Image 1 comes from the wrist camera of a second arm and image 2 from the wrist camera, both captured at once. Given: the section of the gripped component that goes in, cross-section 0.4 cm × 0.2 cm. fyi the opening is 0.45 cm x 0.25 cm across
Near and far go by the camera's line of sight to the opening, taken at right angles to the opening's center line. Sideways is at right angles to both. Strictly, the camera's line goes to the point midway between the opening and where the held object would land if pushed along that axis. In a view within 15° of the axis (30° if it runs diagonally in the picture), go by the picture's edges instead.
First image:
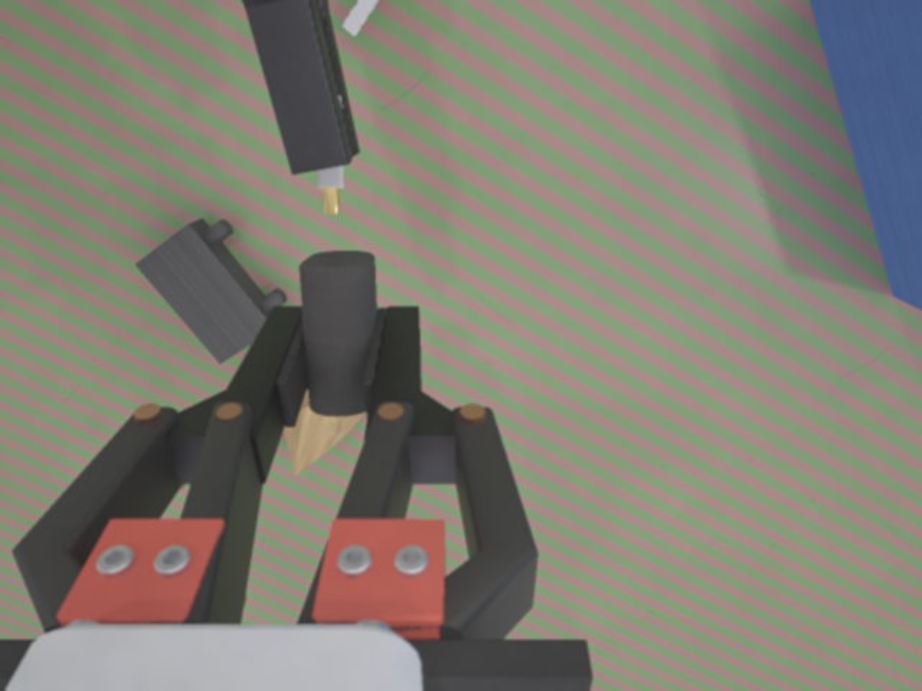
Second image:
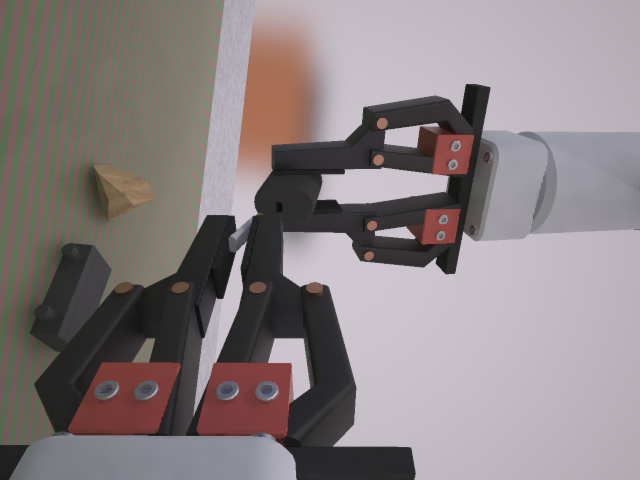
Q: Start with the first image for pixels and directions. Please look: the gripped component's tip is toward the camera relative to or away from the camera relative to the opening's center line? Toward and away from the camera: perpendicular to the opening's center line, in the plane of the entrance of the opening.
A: Away

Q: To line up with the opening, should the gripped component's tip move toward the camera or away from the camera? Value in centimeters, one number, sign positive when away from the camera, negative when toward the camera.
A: -0.5

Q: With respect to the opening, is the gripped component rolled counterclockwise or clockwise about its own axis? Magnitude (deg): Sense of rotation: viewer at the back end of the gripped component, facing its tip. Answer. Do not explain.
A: Counterclockwise, 3 degrees

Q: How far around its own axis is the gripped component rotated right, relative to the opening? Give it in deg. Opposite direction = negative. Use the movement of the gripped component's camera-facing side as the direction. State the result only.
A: 3

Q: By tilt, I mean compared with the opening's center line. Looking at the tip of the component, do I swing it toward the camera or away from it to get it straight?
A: Away

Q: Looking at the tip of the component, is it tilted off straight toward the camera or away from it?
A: Toward
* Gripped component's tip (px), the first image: (331, 213)
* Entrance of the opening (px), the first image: (334, 256)
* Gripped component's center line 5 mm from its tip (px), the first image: (330, 191)
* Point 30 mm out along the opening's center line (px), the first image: (326, 117)
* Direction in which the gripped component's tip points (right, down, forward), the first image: [0.00, 0.99, 0.15]
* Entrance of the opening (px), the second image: (279, 207)
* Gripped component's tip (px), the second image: (261, 217)
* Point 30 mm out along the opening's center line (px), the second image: (262, 238)
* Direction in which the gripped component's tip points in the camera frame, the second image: [0.25, -0.39, 0.89]
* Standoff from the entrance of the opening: 0.9 cm
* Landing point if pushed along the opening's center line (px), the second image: (266, 209)
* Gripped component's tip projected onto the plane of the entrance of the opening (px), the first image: (333, 253)
